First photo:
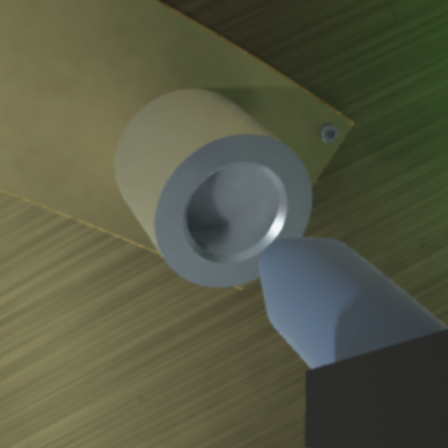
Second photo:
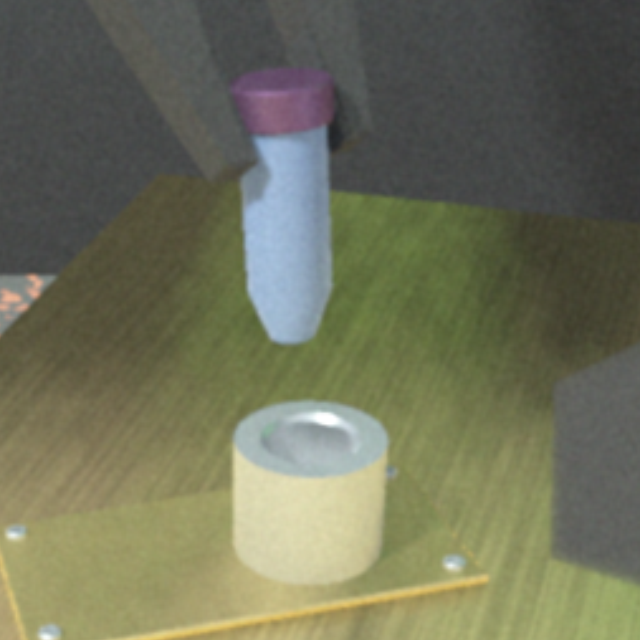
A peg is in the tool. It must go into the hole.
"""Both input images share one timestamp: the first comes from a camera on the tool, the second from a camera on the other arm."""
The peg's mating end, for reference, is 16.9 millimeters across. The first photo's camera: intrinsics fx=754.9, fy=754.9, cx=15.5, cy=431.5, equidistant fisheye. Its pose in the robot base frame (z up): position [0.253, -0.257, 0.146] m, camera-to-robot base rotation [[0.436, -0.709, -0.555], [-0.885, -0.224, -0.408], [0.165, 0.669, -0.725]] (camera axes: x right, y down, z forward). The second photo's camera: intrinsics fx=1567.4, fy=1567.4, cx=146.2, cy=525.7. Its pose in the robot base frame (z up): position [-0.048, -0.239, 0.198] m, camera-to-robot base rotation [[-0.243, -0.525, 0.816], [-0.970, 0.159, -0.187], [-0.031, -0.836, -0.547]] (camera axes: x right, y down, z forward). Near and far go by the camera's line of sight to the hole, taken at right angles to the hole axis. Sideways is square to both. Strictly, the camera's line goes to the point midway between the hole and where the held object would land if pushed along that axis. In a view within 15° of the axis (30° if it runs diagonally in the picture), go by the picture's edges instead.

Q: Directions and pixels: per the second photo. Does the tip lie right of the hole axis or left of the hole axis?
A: Left
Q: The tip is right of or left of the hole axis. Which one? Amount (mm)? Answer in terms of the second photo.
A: Left, 4 mm
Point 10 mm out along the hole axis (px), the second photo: (311, 396)
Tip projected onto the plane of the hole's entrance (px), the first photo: (226, 197)
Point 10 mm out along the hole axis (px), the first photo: (258, 239)
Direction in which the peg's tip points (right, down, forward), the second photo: [0.09, 0.88, 0.47]
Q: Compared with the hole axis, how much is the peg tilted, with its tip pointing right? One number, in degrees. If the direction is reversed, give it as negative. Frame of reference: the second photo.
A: 4
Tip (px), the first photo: (284, 262)
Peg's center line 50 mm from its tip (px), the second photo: (280, 89)
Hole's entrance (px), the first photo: (236, 214)
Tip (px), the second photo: (292, 334)
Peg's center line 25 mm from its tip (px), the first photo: (367, 340)
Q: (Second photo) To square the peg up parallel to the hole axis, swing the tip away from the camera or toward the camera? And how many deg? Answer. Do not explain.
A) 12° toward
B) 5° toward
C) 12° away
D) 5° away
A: D
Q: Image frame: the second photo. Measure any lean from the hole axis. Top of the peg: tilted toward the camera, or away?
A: Away
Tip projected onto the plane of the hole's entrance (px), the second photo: (290, 436)
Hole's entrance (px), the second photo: (310, 438)
